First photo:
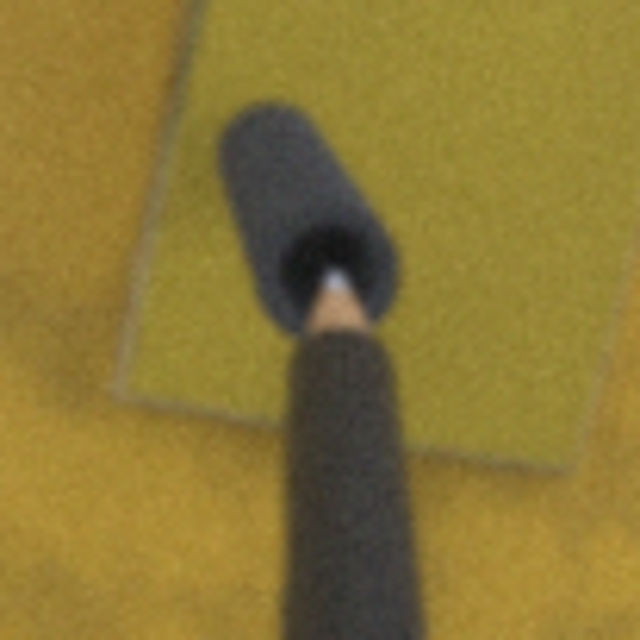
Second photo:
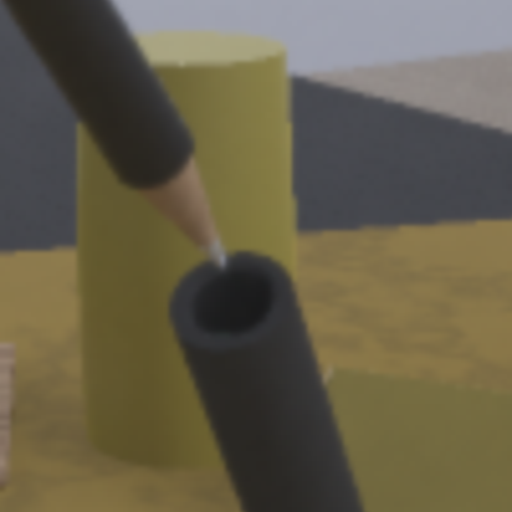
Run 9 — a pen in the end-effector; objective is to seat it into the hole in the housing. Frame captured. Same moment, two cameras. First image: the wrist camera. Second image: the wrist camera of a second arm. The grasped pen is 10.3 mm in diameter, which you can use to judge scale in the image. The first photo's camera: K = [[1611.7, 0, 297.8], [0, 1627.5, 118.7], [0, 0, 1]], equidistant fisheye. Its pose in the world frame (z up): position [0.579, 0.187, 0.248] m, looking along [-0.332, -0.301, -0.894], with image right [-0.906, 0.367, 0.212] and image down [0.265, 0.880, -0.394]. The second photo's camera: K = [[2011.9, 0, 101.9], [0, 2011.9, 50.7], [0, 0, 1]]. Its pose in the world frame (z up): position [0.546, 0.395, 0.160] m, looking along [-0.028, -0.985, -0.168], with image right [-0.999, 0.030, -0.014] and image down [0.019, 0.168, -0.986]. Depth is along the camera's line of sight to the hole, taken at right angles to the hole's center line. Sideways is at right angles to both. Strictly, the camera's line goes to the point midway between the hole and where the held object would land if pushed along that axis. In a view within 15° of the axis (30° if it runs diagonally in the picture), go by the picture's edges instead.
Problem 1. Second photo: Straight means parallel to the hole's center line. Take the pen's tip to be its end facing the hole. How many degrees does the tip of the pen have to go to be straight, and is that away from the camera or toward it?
5°, toward the camera
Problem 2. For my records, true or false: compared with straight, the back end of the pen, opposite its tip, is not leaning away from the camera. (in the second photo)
True
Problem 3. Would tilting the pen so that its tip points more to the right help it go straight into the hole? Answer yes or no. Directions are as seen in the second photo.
no
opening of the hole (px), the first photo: (328, 275)
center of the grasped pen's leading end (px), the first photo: (335, 278)
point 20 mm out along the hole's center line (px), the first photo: (354, 329)
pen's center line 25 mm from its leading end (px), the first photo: (341, 385)
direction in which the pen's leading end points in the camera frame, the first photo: [0.00, -0.29, 0.96]
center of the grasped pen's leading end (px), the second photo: (222, 264)
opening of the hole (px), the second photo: (230, 299)
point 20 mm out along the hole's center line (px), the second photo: (193, 190)
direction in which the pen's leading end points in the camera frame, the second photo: [0.39, 0.63, 0.67]
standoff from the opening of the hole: 5.4 mm
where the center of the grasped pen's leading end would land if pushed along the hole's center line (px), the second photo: (232, 293)
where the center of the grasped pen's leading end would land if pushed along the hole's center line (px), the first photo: (328, 265)
